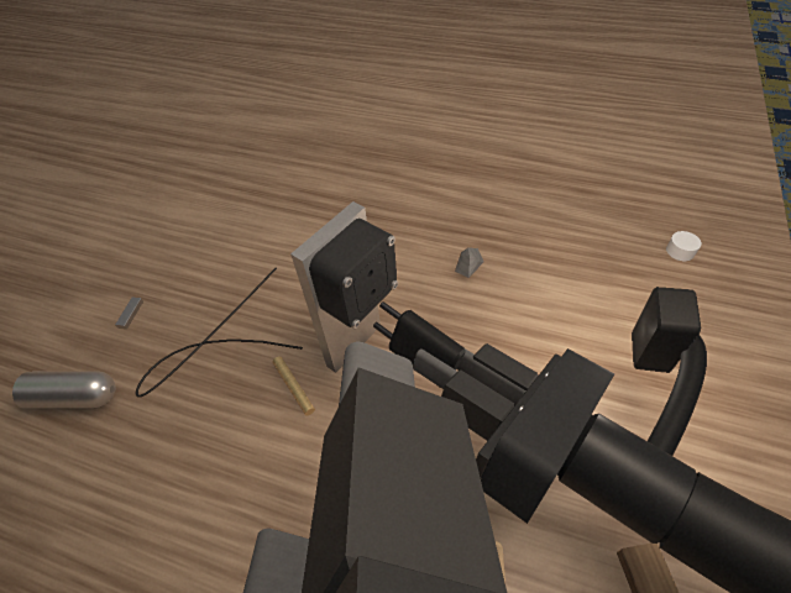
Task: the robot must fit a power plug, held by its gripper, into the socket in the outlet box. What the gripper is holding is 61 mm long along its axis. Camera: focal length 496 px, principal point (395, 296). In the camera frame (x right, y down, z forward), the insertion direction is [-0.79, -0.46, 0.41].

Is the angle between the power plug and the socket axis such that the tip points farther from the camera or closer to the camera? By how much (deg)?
Closer, 6 degrees
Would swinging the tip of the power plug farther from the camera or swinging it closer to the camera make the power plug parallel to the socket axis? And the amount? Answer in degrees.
Farther, 6 degrees
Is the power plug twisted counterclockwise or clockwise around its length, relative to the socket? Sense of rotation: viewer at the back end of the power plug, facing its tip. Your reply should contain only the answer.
Clockwise
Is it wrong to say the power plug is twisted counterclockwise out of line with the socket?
Yes
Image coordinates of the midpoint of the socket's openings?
(371, 283)
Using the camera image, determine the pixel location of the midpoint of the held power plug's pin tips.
(377, 314)
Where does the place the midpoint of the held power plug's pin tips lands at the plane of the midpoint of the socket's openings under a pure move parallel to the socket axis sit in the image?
(364, 306)
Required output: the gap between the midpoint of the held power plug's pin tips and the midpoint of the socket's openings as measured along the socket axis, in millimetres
11.3 mm
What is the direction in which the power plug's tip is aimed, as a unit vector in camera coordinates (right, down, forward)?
[-0.78, -0.55, 0.31]
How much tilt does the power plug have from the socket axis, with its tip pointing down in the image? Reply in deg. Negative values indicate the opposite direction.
-4
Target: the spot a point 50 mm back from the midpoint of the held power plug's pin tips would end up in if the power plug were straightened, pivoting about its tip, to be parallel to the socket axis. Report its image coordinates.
(440, 353)
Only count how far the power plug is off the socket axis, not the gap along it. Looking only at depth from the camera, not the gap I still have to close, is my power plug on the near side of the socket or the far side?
It's on the far side.
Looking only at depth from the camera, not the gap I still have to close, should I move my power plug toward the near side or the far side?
Toward the near side.
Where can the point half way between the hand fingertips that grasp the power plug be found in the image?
(426, 351)
